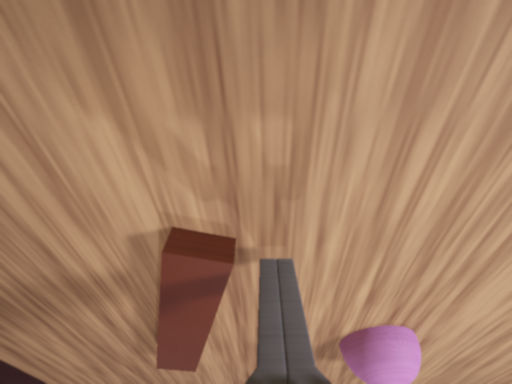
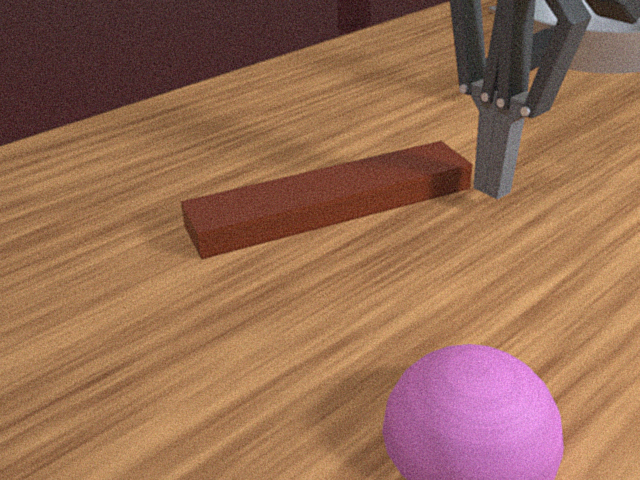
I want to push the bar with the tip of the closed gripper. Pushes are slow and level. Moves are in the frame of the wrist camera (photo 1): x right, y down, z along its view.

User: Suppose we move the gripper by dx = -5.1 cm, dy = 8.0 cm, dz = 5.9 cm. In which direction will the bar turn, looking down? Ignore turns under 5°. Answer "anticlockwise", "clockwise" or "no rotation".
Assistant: no rotation
